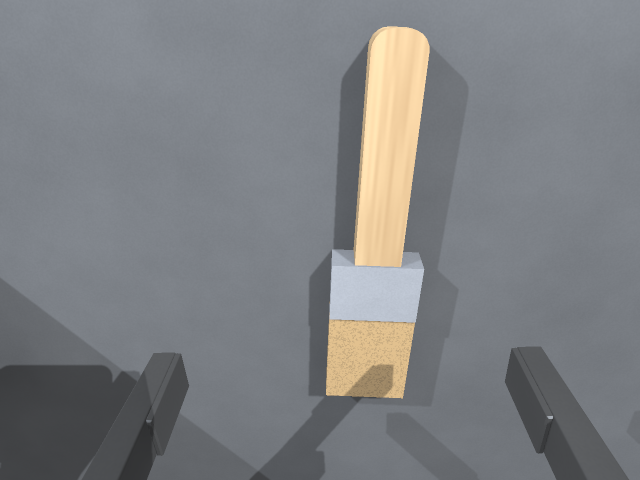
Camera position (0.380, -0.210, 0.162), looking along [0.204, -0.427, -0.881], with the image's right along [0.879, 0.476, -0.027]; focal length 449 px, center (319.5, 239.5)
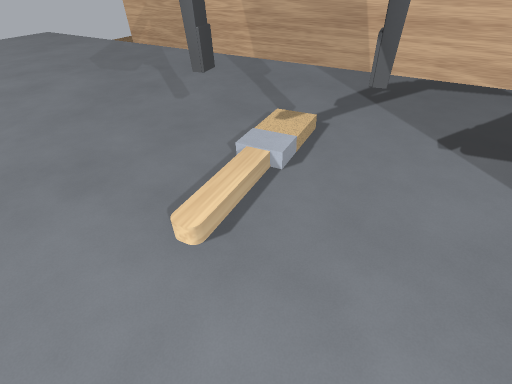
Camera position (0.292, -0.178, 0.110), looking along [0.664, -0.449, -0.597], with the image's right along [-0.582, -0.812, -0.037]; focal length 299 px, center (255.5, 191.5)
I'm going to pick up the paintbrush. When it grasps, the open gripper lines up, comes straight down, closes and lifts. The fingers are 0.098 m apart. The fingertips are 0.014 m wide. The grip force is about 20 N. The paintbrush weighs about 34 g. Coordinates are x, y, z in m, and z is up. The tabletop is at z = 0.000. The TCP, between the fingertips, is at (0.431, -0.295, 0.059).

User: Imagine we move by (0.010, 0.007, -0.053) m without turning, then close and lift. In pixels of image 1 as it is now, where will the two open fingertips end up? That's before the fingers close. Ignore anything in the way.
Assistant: (251, 275) and (493, 269)

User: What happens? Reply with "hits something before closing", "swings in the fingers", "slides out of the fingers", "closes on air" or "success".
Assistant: success

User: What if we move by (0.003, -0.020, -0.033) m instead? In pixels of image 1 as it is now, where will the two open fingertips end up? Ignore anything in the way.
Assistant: (200, 345) and (450, 340)

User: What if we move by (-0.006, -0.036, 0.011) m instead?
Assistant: (119, 460) and (428, 458)
